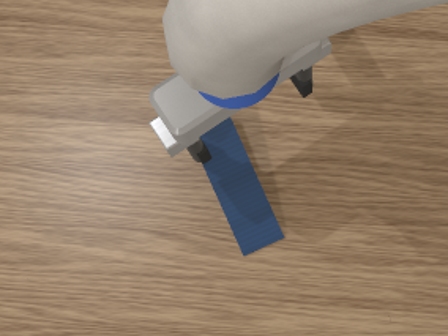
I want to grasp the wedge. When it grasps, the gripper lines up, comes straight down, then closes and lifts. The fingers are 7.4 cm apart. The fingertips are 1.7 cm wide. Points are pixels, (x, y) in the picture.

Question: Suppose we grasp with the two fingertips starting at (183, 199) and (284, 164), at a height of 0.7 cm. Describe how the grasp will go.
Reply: It's held firmly, and lifts cleanly.
